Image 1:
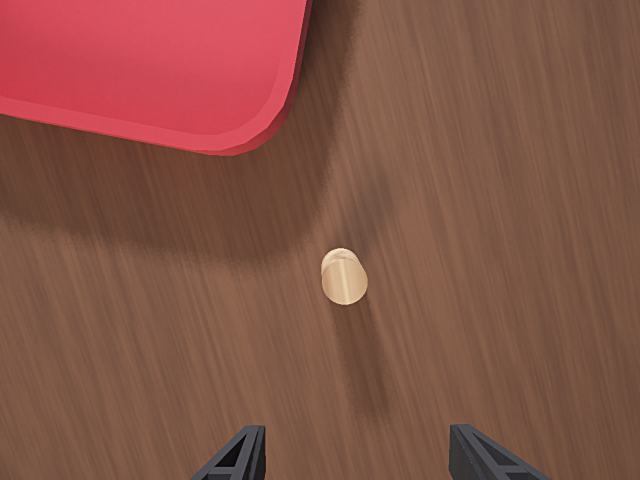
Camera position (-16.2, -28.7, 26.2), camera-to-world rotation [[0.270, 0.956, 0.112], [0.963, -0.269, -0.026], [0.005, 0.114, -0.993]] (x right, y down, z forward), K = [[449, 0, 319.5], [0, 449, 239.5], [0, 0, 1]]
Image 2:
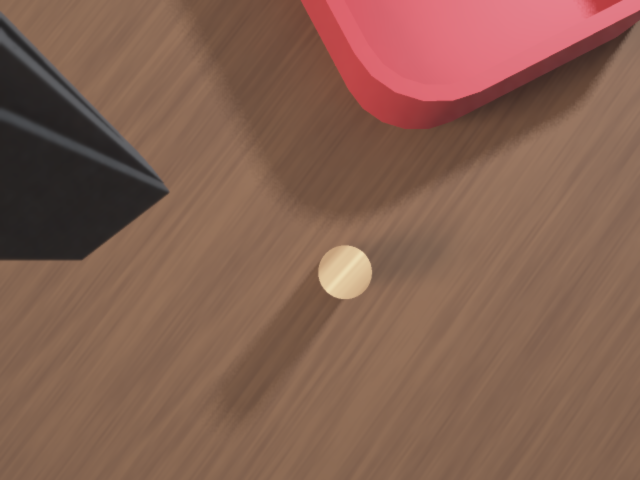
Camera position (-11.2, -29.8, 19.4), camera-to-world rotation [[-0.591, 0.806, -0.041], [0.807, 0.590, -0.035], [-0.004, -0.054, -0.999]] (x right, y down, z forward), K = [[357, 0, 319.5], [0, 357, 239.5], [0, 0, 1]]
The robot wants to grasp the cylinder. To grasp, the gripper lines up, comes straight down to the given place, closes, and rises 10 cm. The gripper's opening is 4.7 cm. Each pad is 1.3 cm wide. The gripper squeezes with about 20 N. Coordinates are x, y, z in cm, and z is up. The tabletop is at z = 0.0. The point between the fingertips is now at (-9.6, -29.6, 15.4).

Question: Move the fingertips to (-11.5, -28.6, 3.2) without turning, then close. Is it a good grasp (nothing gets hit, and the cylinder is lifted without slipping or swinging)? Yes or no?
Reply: Yes

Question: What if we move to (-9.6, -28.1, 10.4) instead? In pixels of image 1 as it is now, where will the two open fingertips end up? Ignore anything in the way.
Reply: (320, 359) and (448, 358)

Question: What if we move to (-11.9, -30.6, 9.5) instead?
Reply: (239, 310) and (363, 309)
